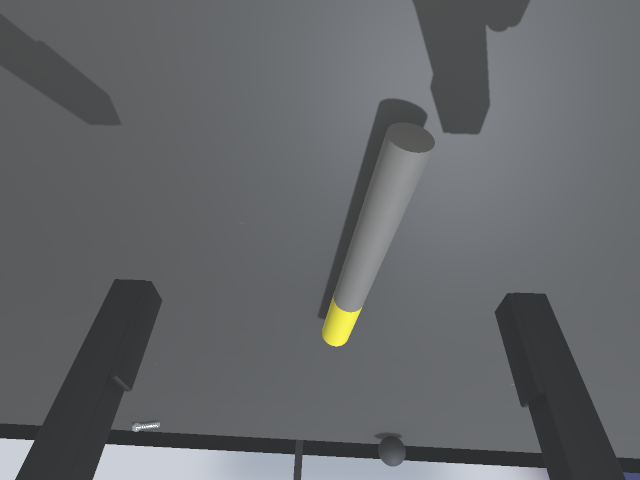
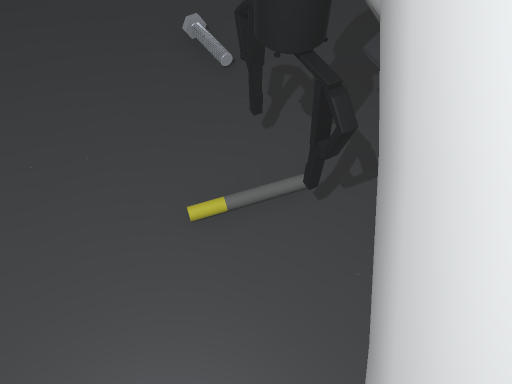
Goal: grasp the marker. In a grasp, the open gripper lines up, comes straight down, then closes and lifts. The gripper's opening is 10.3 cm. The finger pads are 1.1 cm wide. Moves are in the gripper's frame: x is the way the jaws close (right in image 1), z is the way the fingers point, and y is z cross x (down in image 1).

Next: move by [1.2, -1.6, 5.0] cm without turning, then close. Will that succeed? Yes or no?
Yes

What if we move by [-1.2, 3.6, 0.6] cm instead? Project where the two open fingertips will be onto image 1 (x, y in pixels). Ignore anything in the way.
[159, 326] and [429, 336]

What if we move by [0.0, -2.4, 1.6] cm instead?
[148, 195] and [516, 206]

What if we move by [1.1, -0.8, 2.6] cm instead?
[206, 210] and [522, 220]

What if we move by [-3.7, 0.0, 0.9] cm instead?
[51, 263] and [373, 273]

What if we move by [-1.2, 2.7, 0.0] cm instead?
[147, 330] and [437, 340]

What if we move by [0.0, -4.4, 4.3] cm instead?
[154, 81] and [516, 89]

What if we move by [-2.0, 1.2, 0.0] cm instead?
[107, 307] and [423, 318]
